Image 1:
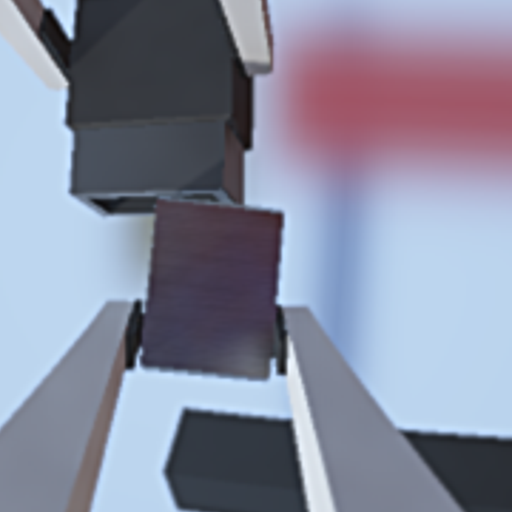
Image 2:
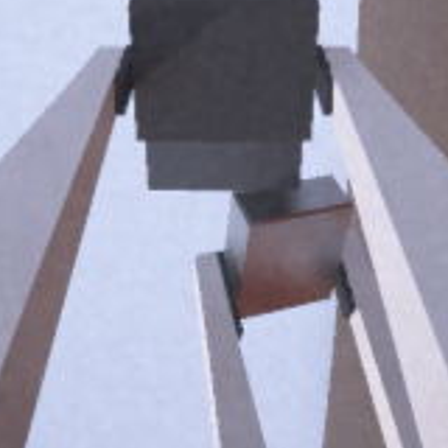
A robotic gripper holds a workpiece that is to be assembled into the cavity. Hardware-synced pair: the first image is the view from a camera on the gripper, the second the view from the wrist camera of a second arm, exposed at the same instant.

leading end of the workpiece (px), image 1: (218, 207)
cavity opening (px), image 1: (158, 204)
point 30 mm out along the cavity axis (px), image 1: (151, 351)
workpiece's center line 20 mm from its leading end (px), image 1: (208, 311)
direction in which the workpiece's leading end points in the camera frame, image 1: [0.10, -0.98, 0.16]
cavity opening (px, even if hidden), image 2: (224, 164)
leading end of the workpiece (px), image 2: (292, 197)
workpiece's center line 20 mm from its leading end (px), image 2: (281, 260)
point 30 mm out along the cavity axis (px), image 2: (224, 262)
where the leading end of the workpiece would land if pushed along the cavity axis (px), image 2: (293, 186)
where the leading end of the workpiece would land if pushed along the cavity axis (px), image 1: (219, 191)

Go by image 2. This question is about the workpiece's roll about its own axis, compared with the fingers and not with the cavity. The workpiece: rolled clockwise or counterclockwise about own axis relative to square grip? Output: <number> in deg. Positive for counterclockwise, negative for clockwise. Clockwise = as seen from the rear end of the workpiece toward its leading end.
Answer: -4.6

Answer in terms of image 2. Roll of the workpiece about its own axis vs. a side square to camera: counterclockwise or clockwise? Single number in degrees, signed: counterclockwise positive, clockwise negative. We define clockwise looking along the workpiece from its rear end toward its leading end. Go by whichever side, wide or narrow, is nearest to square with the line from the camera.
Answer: -29.3

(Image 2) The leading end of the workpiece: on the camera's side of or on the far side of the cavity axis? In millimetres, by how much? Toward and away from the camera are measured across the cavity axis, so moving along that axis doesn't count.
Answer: 6.9 mm to the camera's side

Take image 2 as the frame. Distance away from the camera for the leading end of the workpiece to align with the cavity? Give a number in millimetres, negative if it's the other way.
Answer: 6.9

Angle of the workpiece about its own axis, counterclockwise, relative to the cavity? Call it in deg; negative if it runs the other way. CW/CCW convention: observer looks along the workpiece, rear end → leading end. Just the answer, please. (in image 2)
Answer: -19.2

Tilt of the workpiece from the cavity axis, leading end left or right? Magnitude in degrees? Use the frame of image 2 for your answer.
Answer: 4.6 deg right

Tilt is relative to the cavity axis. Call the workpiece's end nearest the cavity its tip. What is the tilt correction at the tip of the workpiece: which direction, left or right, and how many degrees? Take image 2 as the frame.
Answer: Left, 4.6°

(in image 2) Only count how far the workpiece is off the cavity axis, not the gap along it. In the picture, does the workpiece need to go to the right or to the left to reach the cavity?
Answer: It needs to go to the left.

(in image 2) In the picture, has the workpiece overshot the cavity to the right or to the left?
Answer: It has overshot to the right.

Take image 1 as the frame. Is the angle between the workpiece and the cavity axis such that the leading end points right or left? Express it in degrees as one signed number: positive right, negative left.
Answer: 3.6

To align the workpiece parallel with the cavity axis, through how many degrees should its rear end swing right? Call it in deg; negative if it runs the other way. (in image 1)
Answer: 3.6

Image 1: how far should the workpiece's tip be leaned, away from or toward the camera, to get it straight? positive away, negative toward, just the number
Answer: +3.6°

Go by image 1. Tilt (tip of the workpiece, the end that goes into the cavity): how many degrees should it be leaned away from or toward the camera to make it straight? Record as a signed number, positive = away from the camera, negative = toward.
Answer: 3.6°
